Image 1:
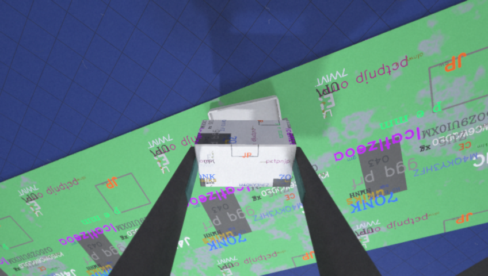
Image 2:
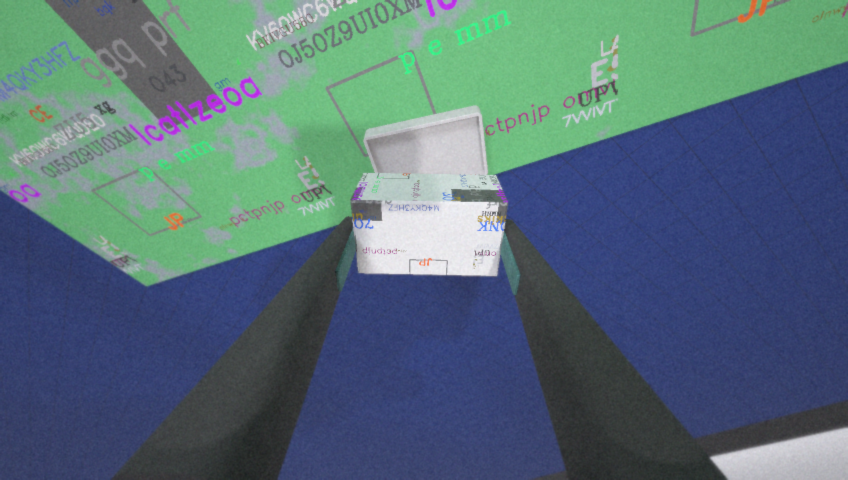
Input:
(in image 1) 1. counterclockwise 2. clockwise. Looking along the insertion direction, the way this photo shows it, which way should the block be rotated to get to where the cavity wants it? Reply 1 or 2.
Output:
1
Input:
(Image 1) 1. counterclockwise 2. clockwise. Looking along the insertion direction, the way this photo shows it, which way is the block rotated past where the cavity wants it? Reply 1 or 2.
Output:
2
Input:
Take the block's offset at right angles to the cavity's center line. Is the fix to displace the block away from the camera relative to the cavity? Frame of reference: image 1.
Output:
Yes
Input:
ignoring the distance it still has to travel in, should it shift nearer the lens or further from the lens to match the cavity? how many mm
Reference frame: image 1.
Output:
further from the lens, 2.4 mm
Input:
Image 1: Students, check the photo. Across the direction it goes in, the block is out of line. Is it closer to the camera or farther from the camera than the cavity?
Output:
Closer
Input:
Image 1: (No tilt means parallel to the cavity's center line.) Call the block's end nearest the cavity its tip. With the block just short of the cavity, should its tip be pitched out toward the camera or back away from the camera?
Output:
Back away from the camera
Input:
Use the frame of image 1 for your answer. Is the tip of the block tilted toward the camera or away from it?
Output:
toward
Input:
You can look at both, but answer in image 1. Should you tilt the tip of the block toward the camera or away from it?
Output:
away
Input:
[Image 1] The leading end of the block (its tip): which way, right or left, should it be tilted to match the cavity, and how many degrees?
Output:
Right, 3°
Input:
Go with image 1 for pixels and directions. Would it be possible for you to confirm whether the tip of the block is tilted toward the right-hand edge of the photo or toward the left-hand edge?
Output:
It is tilted toward the left-hand edge.
